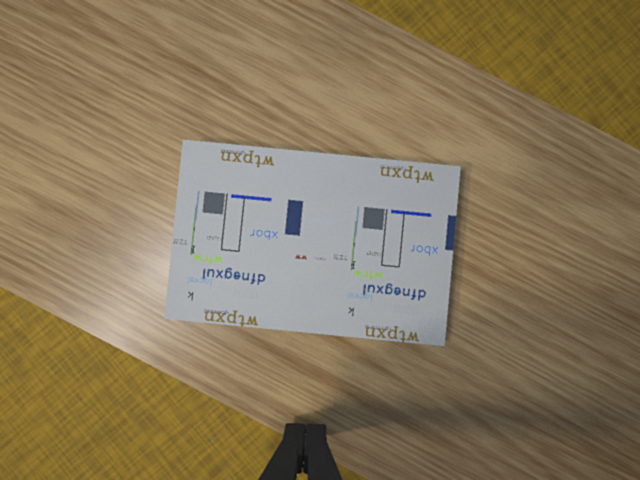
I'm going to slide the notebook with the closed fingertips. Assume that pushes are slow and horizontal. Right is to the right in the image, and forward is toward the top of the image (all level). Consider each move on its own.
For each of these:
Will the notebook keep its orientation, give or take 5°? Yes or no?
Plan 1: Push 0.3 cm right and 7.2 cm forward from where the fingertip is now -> Yes
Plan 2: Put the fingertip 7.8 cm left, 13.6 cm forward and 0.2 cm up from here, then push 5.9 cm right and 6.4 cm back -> No
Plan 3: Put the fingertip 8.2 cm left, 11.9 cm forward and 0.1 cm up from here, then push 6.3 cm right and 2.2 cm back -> Yes
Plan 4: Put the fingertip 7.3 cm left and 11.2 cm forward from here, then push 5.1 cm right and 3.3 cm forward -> No
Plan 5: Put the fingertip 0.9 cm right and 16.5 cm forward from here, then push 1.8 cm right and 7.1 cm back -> No
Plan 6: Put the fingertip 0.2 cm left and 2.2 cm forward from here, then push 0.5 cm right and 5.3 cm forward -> Yes
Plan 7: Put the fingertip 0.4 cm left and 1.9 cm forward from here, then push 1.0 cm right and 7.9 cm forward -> Yes
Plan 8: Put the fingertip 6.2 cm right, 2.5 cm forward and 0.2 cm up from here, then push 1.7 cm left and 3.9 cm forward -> No
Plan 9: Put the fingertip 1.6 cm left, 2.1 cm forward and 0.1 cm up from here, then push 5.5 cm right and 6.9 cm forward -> No
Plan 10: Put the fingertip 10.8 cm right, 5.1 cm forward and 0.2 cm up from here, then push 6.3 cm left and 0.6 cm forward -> No
